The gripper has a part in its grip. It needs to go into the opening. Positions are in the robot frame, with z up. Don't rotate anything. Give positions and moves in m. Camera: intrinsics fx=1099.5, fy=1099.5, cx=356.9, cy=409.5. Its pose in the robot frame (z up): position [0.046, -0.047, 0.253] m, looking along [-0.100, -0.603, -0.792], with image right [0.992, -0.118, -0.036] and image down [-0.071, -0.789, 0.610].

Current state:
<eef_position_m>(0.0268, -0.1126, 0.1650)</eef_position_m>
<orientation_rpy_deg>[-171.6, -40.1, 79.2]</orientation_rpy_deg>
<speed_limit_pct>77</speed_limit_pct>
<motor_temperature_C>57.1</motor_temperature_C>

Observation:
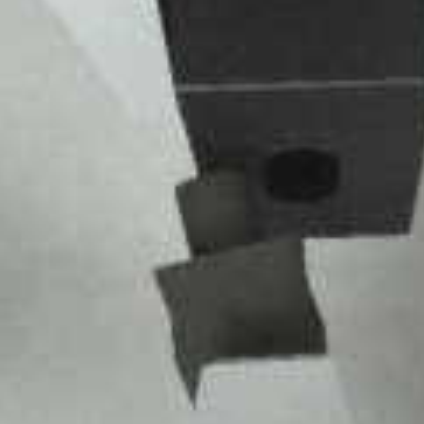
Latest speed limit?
77%

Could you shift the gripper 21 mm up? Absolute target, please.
(0.0268, -0.1126, 0.1860)

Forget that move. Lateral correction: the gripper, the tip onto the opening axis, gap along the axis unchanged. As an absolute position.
(0.0349, -0.1158, 0.1623)
